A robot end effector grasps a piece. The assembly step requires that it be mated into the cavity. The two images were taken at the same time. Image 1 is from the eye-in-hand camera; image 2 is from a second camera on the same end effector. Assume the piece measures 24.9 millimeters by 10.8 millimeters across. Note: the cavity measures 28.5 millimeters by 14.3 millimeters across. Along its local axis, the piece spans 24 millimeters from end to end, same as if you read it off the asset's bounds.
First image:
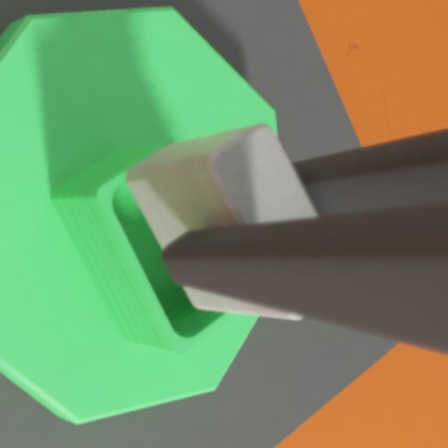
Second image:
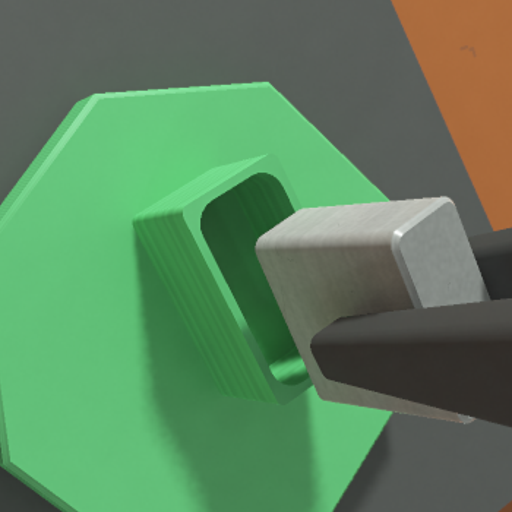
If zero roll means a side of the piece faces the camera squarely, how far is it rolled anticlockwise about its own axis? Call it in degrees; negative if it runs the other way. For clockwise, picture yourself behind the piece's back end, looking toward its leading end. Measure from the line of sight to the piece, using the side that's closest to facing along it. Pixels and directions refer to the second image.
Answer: 32

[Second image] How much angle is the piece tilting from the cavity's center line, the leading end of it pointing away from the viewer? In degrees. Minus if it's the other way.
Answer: -6

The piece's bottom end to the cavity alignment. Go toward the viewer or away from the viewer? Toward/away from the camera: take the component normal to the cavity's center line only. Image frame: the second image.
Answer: toward
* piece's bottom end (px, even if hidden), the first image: (184, 226)
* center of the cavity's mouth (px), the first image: (176, 248)
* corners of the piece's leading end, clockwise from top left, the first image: (124, 175), (172, 144), (243, 275), (196, 307)
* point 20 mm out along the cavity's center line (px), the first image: (263, 252)
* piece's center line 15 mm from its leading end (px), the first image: (240, 223)
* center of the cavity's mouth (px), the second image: (277, 279)
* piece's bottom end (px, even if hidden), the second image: (312, 305)
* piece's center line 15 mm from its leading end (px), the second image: (398, 309)
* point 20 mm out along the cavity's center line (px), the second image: (372, 275)
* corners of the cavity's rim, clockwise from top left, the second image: (191, 213), (271, 163), (358, 341), (283, 395)
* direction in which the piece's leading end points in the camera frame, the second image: [-0.46, -0.04, 0.89]
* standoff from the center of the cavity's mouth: 5.1 mm
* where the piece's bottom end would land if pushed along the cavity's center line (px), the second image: (290, 305)
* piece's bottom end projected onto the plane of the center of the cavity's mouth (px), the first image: (165, 226)

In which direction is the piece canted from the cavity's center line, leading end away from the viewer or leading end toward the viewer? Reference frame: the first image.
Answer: away

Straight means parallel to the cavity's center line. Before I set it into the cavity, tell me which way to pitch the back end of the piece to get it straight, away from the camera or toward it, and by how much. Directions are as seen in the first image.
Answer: Away from the camera by 6°
